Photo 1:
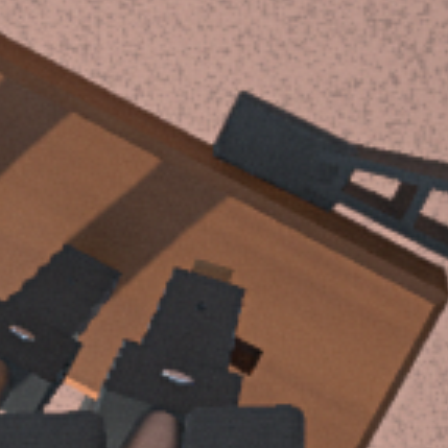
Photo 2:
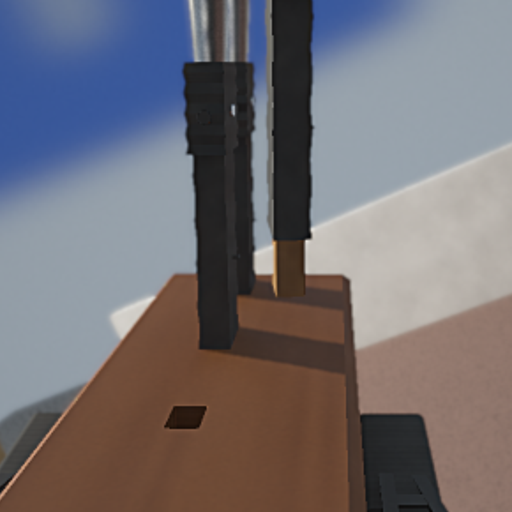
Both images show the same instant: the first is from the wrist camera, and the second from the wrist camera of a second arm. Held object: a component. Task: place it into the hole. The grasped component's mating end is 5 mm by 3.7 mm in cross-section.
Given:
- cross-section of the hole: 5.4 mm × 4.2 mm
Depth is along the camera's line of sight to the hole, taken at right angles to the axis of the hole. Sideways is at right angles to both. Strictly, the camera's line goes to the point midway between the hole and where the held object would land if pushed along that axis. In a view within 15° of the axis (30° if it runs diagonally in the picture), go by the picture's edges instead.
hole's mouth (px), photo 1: [240, 354]
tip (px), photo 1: [210, 276]
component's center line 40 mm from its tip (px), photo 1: [172, 394]
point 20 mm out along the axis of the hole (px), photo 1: [221, 409]
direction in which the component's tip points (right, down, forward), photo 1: [0.02, -0.09, 1.00]
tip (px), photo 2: [288, 290]
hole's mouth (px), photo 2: [186, 416]
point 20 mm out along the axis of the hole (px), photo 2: [179, 256]
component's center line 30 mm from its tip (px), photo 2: [288, 52]
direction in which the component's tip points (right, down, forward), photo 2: [-0.01, 0.97, 0.23]
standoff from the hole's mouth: 13 mm
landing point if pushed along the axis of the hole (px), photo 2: [289, 384]
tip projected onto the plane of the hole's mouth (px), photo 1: [223, 251]
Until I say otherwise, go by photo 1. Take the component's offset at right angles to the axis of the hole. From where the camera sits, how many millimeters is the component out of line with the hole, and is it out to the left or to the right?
8 mm, to the left
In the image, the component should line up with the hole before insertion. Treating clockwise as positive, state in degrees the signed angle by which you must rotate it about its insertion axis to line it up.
+10°
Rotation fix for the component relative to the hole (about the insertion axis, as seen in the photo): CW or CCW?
CW
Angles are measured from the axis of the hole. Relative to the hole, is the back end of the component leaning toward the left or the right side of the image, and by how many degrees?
Toward the right side, 3 degrees
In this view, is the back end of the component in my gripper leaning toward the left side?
No
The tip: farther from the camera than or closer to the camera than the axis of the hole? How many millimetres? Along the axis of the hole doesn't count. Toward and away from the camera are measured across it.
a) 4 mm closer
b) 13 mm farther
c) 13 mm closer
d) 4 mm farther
c
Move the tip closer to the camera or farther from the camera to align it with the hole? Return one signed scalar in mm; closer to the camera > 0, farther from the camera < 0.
-13
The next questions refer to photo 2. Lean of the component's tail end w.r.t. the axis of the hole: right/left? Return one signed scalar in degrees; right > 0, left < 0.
0
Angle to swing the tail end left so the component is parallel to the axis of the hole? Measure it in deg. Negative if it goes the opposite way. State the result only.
0
